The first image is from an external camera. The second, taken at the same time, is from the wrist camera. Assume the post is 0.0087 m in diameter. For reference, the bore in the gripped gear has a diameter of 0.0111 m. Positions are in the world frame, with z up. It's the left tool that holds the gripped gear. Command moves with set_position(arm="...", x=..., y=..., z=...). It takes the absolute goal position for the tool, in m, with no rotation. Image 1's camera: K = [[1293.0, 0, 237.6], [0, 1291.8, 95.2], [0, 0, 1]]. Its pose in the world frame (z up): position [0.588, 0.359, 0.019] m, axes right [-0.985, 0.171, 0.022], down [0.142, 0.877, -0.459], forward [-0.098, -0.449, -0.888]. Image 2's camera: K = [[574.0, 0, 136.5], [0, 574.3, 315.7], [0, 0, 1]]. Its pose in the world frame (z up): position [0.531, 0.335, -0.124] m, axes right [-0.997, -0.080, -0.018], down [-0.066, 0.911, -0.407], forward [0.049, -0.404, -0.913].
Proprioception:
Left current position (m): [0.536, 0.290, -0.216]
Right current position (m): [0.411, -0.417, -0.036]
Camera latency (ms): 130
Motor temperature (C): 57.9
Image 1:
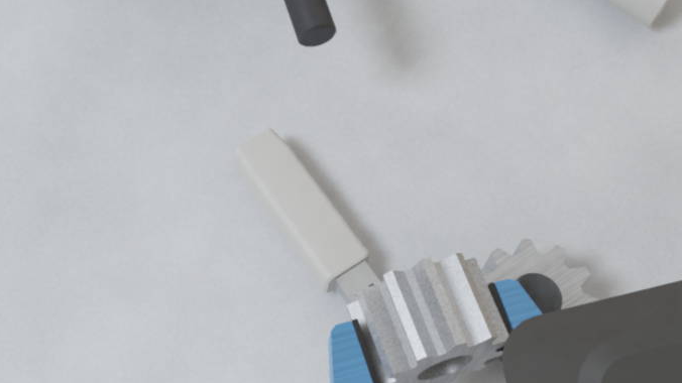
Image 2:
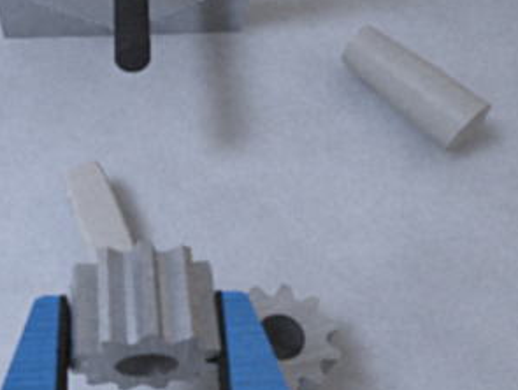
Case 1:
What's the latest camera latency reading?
130 ms
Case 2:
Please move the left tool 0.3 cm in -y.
set_position(arm="left", x=0.536, y=0.287, z=-0.216)
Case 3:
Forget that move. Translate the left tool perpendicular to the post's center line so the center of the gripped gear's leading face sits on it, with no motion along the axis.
set_position(arm="left", x=0.537, y=0.290, z=-0.218)
